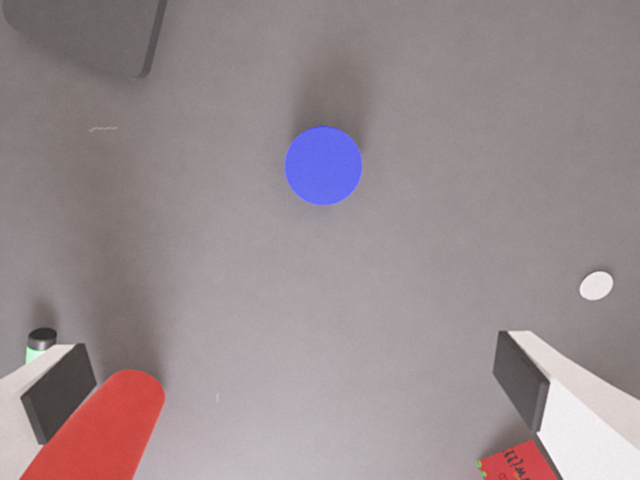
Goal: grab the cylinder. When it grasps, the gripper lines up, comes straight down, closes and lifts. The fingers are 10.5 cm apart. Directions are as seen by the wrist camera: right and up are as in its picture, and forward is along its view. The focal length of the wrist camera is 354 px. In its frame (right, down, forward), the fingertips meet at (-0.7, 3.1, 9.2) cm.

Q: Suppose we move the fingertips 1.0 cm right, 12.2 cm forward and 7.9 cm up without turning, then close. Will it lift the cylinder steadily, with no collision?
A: Yes.
